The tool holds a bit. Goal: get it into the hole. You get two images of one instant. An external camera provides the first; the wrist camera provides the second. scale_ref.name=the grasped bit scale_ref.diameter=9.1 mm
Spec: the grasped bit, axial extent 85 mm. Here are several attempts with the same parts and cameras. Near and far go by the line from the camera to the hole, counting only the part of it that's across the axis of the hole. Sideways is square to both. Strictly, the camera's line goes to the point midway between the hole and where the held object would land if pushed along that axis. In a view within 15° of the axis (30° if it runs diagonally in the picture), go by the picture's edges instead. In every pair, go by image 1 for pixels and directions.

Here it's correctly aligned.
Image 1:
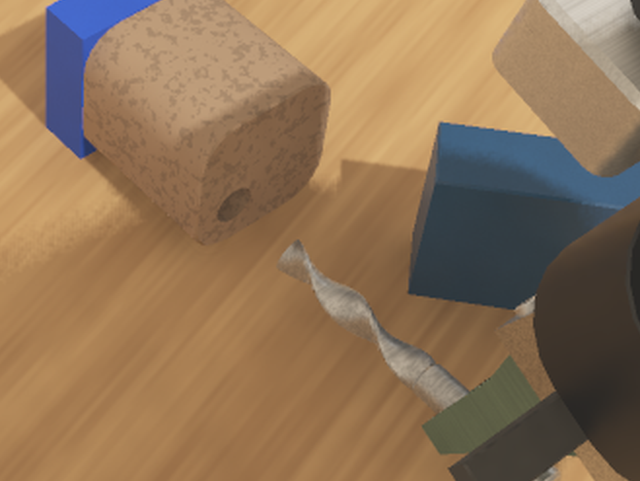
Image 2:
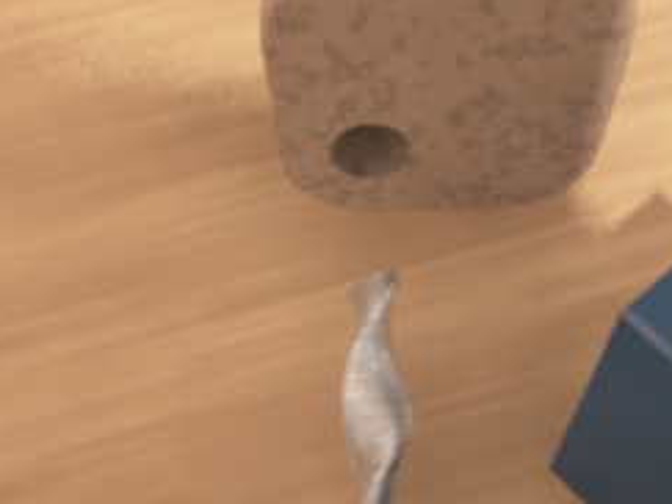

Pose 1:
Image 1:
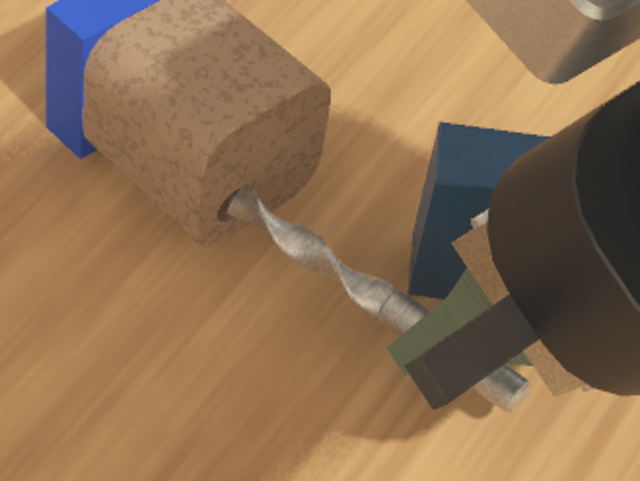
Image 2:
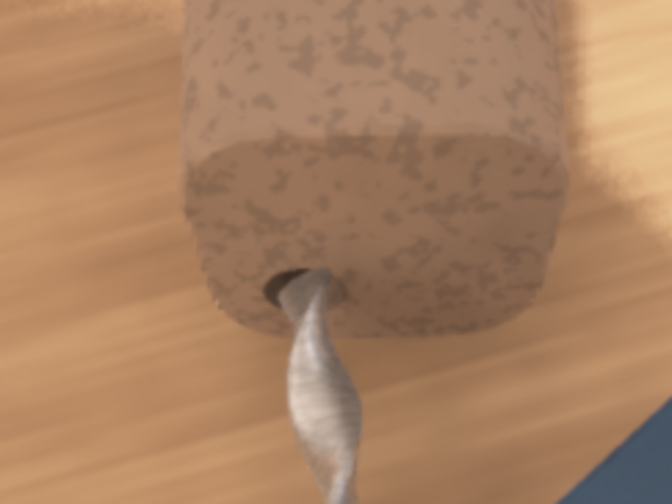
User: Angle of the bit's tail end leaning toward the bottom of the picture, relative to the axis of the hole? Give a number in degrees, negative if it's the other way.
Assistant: -6

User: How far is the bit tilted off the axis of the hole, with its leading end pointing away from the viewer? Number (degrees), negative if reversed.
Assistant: -6

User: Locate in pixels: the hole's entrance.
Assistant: (233, 205)

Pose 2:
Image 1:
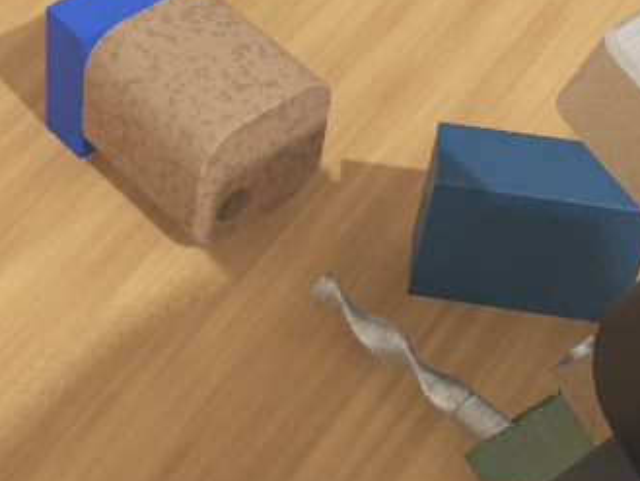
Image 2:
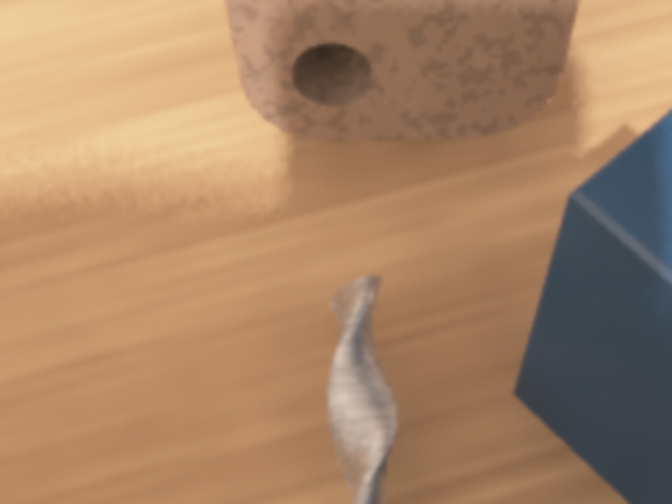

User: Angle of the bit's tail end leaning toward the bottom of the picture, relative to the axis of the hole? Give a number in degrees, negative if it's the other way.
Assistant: -2

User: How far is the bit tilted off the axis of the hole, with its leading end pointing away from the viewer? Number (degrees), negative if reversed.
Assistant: -1

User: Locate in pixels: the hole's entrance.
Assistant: (233, 205)
